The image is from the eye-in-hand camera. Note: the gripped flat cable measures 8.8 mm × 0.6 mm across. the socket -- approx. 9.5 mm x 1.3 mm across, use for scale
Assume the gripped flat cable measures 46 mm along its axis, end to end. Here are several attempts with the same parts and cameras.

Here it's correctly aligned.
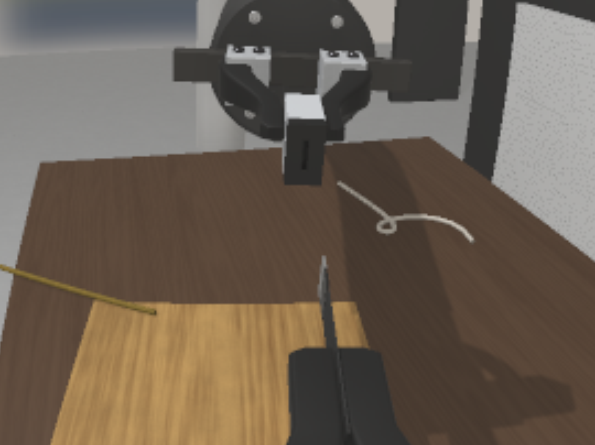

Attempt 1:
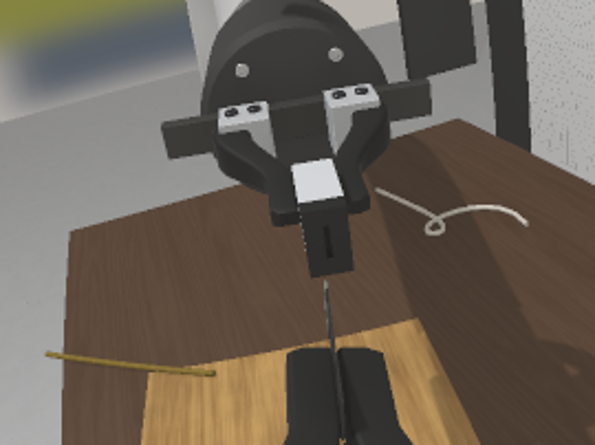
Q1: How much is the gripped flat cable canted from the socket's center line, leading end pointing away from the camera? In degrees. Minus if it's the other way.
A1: 14

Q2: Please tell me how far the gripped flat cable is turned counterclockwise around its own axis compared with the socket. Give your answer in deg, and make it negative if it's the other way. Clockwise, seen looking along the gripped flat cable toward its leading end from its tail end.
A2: -4

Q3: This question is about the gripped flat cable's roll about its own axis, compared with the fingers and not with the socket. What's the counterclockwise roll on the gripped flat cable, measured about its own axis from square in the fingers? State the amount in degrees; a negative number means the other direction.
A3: 8
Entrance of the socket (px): (328, 243)
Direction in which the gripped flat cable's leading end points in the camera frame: [0.05, -0.12, 0.99]

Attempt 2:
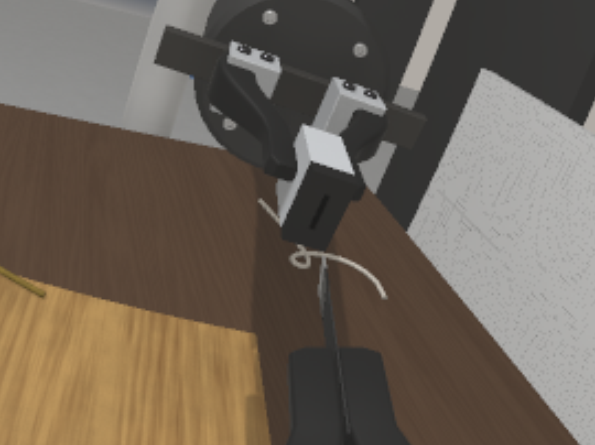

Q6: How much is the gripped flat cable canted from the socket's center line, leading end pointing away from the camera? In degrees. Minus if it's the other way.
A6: 1

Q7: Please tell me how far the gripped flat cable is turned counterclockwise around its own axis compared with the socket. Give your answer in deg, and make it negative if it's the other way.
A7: 17

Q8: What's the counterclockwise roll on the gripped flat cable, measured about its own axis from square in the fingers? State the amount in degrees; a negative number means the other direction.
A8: 0
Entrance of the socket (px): (319, 213)
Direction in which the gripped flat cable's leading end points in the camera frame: [0.01, -0.37, 0.93]

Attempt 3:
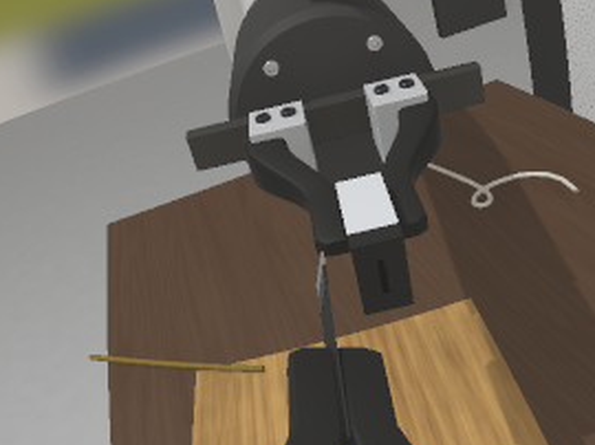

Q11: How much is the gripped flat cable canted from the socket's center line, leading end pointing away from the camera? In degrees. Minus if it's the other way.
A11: 0

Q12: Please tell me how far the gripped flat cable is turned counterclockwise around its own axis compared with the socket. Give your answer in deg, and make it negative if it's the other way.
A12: -17

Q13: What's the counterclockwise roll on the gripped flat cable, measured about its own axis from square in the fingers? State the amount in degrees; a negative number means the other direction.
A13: 0
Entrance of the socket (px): (383, 277)
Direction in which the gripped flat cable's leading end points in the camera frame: [0.00, -0.40, 0.91]
